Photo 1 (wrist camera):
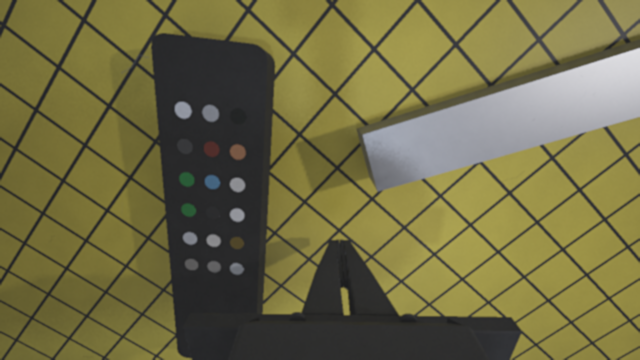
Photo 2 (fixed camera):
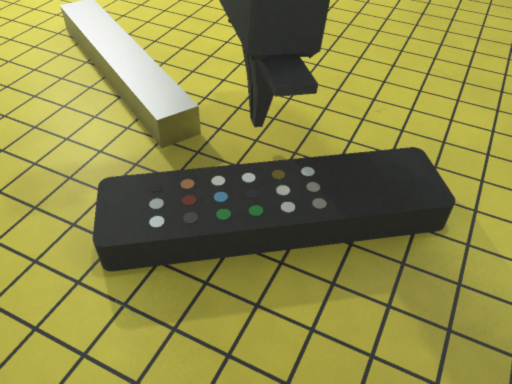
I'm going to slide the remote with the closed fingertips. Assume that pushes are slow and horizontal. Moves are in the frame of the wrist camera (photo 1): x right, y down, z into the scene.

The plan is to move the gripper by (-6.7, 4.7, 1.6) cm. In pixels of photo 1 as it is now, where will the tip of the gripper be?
(225, 315)

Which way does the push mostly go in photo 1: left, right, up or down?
left

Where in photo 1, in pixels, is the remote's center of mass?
(220, 224)

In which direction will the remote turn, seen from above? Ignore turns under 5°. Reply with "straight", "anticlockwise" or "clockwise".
clockwise

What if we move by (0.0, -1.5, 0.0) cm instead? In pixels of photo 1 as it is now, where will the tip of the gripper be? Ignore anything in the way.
(339, 214)

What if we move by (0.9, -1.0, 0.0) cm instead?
(356, 224)

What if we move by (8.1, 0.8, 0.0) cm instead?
(491, 257)
